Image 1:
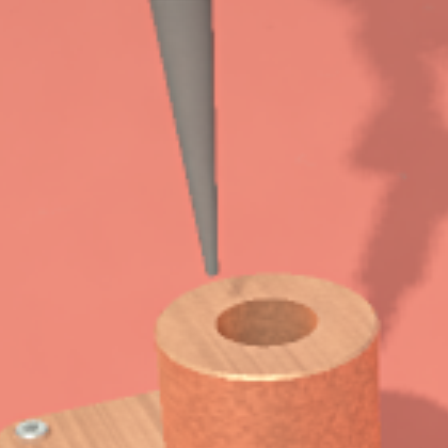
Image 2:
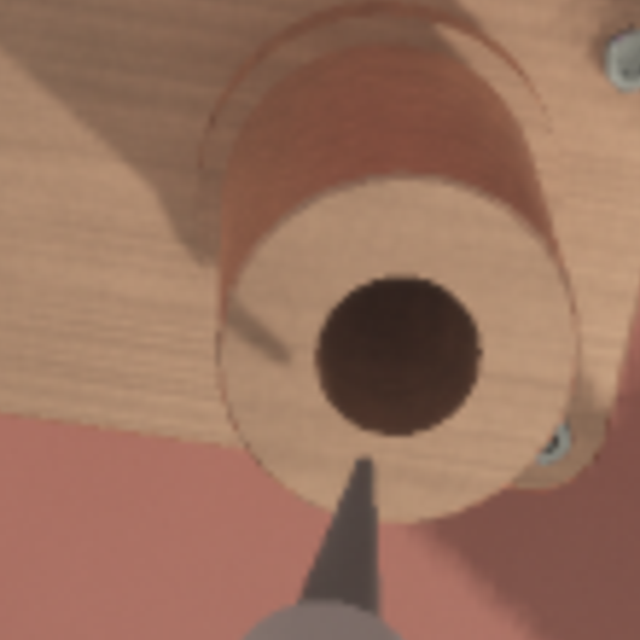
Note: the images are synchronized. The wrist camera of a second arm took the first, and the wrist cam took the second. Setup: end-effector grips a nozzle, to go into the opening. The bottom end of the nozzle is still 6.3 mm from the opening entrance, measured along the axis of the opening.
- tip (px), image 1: (212, 274)
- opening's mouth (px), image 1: (266, 321)
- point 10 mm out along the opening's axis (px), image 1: (262, 239)
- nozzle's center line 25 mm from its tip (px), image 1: (186, 44)
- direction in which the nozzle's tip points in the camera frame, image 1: [0.05, 0.89, 0.45]
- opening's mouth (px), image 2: (398, 357)
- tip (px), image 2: (365, 465)
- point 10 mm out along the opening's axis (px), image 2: (405, 414)
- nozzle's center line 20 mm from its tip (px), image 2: (341, 595)
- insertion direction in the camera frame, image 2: [0.00, -0.57, 0.82]
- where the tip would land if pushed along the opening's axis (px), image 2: (361, 428)
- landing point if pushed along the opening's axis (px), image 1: (215, 325)
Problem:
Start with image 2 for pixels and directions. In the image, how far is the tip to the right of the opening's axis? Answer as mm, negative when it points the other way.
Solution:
-3.0
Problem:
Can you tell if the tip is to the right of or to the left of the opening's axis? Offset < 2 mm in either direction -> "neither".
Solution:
left
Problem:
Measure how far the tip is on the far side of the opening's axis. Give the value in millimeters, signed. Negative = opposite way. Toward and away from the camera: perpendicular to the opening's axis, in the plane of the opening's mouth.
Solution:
4.8
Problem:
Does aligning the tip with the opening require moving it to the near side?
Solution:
yes
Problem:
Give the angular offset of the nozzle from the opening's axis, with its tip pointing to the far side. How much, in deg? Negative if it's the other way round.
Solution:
1
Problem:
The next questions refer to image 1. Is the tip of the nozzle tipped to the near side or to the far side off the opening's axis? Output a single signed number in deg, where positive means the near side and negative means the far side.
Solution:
6
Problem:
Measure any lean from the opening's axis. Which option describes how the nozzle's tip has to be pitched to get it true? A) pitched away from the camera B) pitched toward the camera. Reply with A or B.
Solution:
A
